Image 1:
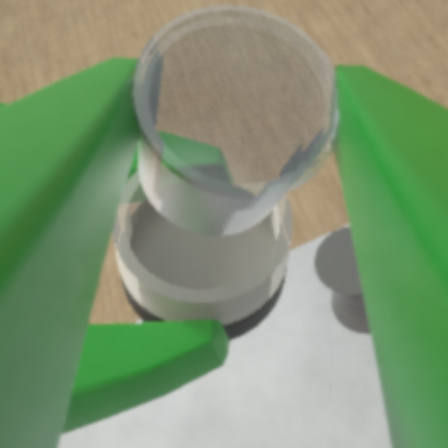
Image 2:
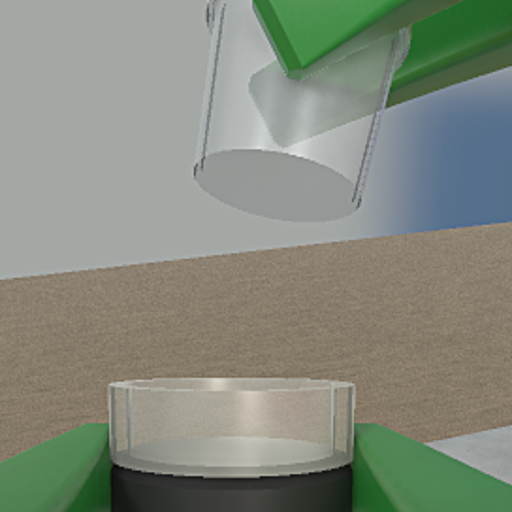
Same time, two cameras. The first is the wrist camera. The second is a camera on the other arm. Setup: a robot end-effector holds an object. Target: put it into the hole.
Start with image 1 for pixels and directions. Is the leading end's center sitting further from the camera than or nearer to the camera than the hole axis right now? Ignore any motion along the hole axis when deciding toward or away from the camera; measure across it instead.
nearer
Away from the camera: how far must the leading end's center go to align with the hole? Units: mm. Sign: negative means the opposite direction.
8
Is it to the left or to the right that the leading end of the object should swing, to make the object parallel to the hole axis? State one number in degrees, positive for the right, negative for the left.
9
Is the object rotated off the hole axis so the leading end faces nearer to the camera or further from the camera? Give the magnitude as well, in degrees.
further, 12°
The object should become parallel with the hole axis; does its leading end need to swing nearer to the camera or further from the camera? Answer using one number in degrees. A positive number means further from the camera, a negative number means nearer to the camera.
-12
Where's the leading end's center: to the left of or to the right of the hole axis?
right
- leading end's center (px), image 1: (212, 164)
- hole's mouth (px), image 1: (202, 218)
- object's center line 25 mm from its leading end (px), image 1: (237, 102)
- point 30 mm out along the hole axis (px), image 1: (200, 138)
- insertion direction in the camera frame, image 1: [0.00, 0.66, 0.75]
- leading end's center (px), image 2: (276, 189)
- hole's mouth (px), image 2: (231, 383)
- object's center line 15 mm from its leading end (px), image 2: (293, 101)
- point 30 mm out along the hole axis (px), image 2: (231, 198)
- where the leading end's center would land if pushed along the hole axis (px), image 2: (275, 382)
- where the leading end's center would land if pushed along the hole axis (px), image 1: (212, 248)
